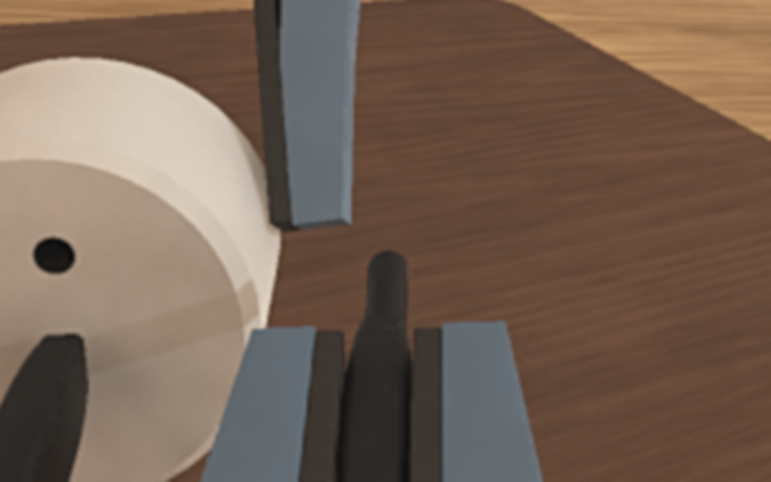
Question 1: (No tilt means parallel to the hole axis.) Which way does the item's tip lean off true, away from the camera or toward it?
Toward
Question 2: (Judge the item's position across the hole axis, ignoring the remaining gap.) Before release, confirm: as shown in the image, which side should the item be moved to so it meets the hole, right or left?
Left
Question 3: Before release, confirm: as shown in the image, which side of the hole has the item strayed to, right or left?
Right
